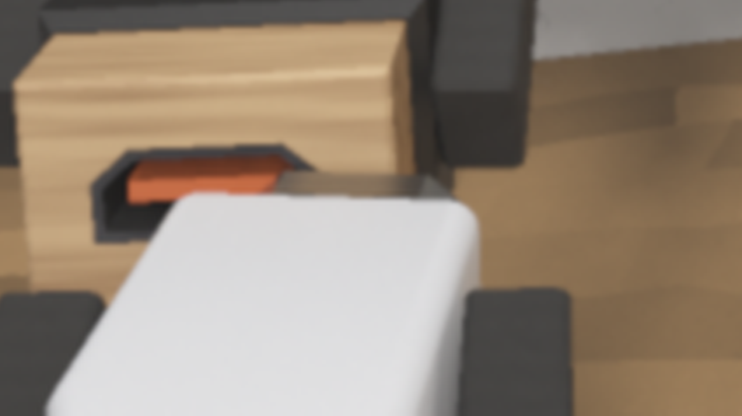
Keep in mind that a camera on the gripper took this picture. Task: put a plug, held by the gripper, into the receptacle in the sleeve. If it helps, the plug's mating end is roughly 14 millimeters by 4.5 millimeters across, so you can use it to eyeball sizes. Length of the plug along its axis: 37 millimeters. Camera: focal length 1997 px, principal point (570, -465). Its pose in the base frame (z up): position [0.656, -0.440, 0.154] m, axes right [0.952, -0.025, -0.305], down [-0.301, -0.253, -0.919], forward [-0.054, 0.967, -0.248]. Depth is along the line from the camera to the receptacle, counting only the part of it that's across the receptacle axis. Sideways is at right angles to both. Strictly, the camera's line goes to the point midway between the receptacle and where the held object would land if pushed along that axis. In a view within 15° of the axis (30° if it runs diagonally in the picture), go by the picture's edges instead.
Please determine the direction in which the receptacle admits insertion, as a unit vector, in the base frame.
[0.00, 0.98, -0.18]
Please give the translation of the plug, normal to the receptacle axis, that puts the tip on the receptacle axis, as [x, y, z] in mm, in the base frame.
[-9.8, 0.6, 3.3]
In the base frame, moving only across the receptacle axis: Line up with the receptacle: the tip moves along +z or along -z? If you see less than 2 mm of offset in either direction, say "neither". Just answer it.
+z
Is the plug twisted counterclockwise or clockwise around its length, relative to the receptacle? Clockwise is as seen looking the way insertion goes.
Clockwise
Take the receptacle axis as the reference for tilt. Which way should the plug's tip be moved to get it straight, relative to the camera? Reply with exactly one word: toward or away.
away
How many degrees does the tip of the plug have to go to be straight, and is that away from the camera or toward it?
5°, away from the camera
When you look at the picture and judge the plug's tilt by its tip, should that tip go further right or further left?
The tip should go further left.
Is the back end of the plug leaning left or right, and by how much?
Left, 3°
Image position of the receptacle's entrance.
(208, 192)
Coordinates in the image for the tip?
(357, 202)
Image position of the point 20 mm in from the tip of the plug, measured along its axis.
(284, 365)
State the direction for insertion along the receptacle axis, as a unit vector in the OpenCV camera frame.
[0.03, -0.09, 1.00]
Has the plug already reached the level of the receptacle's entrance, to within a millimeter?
Yes
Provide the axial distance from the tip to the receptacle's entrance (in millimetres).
1 mm
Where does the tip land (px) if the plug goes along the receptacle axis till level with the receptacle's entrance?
(359, 197)
